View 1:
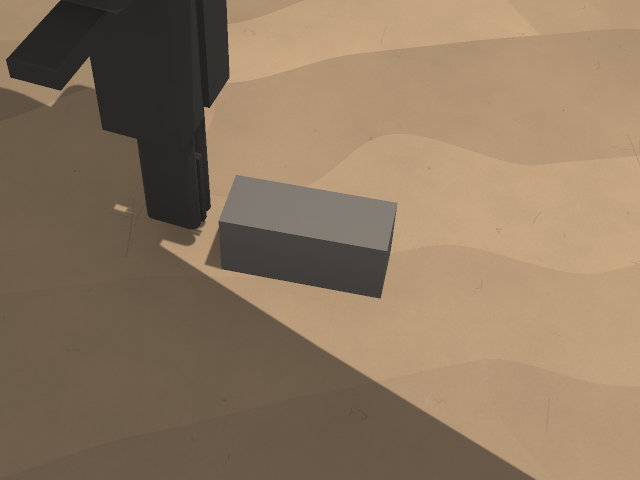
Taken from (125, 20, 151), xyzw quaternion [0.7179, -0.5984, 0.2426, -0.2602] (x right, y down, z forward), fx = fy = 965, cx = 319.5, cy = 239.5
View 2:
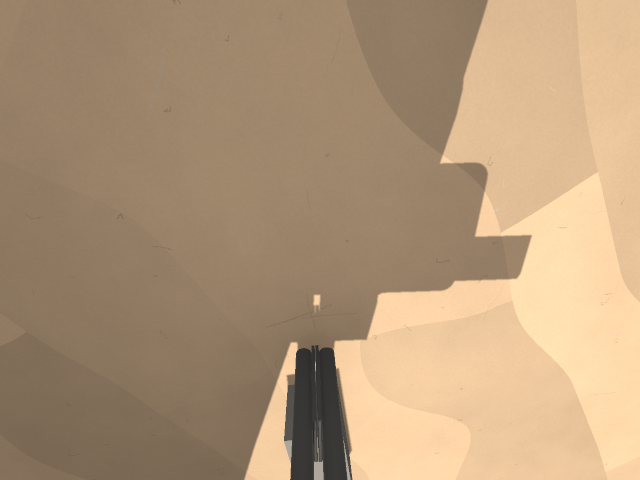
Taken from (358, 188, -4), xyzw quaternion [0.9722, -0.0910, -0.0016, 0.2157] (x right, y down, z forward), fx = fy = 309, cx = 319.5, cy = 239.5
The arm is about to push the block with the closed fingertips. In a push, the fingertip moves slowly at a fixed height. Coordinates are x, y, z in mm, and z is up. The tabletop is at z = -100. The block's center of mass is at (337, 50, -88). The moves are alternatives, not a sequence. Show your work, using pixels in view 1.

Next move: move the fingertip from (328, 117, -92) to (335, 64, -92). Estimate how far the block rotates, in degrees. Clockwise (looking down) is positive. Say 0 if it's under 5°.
Center of mass: (308, 236)
Path: (107, 233) to (267, 243)
Looking along the push, its line passes 1 mm right of the center of mass.
That leaves almost no lever to turn it.
Answer: 0

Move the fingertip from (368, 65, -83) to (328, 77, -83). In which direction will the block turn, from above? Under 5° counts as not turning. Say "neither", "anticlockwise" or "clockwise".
Center of mass: (308, 236)
Path: (283, 155) to (222, 233)
Looking along the push, its line passes 23 mm right of the center of mass.
Pushing on the right turns it counterclockwise.
Answer: anticlockwise
